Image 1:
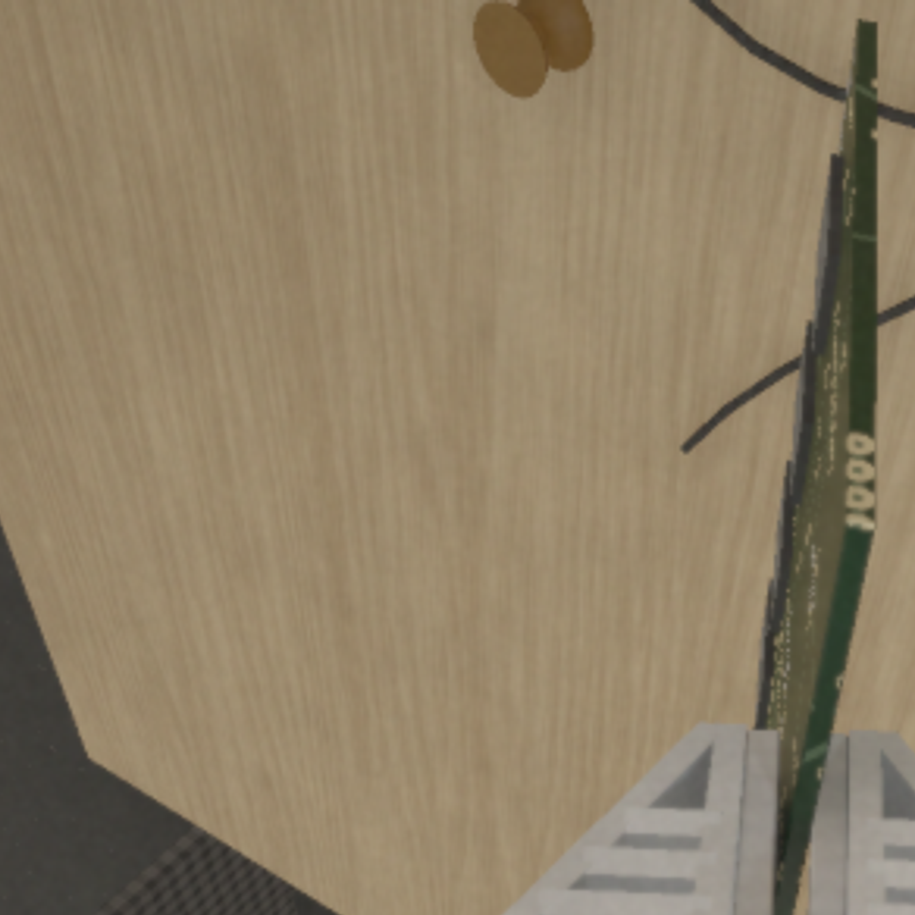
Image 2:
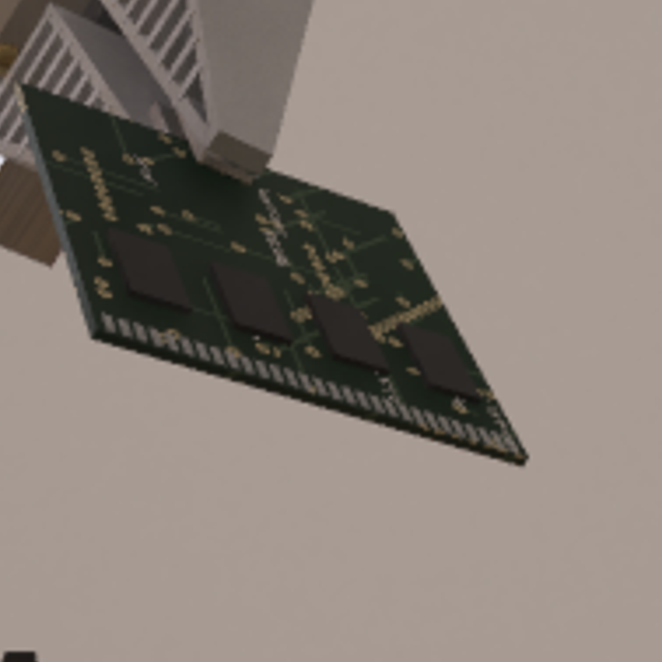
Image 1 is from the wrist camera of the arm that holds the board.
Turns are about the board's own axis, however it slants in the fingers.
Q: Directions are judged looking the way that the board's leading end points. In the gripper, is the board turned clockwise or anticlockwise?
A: clockwise
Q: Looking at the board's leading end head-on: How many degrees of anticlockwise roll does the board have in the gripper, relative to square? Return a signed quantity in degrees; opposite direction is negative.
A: 5.8
